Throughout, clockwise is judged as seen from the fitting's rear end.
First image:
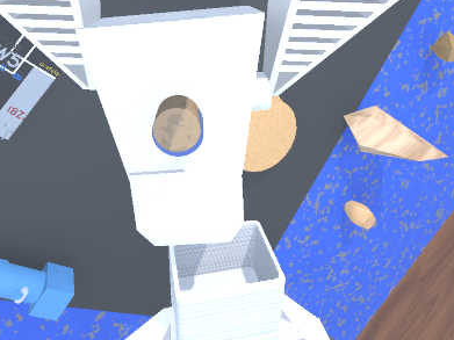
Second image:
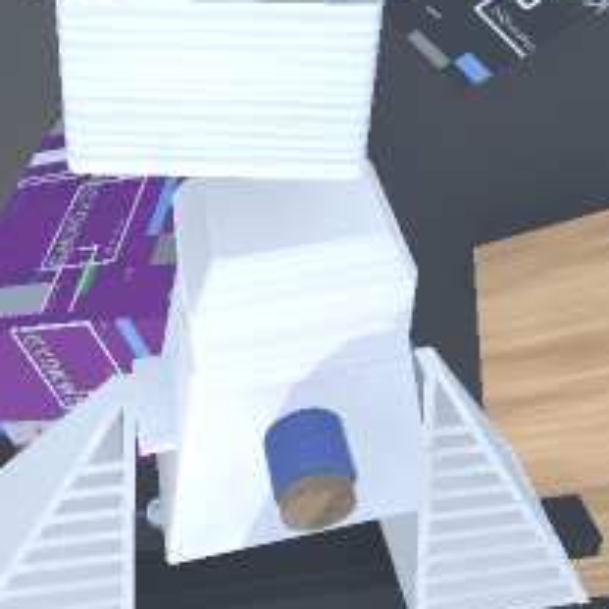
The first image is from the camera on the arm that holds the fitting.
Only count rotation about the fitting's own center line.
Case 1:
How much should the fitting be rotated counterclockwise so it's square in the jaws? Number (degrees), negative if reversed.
2

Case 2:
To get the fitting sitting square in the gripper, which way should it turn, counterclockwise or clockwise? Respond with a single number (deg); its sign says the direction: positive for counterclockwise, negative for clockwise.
2
